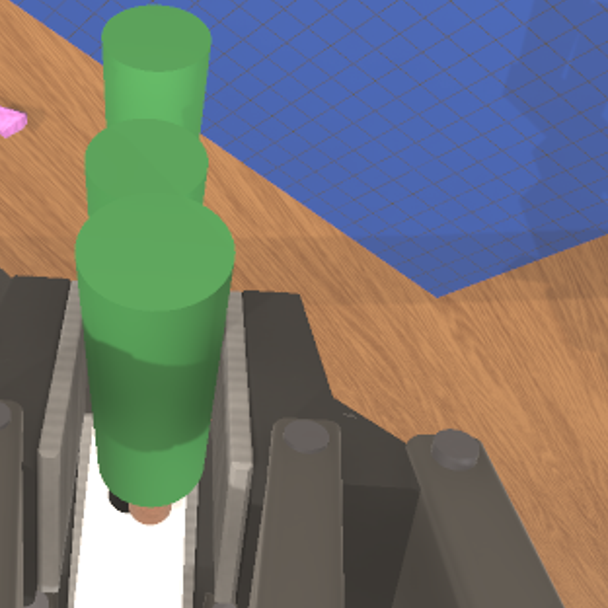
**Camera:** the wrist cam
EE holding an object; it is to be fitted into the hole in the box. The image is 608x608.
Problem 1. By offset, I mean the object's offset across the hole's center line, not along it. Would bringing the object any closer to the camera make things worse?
Yes

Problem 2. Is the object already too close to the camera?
Yes
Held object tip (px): [150, 508]
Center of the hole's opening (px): [129, 493]
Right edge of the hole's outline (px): [151, 494]
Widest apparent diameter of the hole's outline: 43 px
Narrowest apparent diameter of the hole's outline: 39 px
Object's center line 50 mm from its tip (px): [154, 304]
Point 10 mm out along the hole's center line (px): [130, 461]
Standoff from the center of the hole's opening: 2.6 mm
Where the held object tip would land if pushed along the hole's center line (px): [149, 516]
